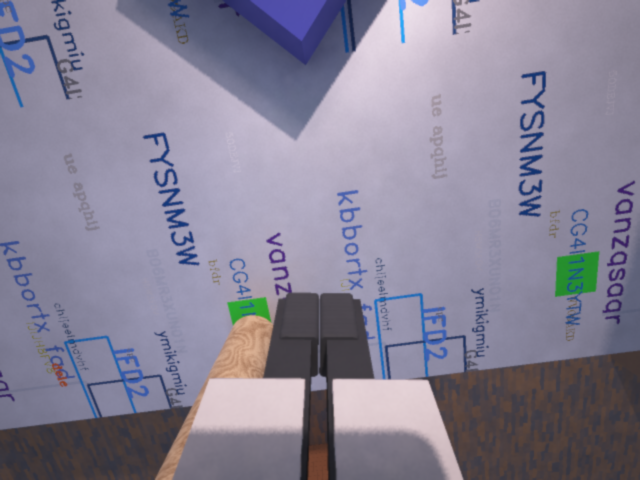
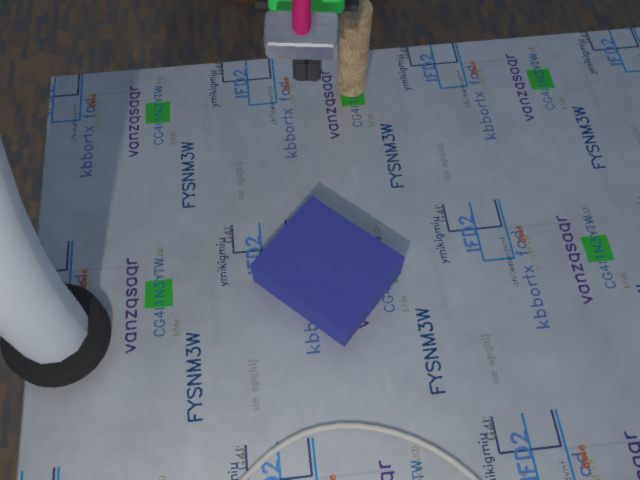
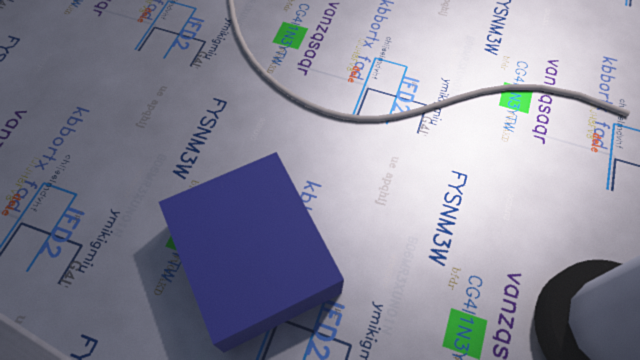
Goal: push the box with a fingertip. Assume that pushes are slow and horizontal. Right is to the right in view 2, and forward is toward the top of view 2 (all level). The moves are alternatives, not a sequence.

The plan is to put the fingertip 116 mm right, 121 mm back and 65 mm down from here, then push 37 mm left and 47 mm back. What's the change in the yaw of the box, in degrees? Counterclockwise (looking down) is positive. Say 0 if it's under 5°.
-15

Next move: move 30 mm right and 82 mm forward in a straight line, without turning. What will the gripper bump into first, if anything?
The wooden cylinder

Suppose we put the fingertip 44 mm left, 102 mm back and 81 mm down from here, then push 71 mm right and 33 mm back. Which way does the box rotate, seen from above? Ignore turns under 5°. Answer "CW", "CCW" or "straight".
CW
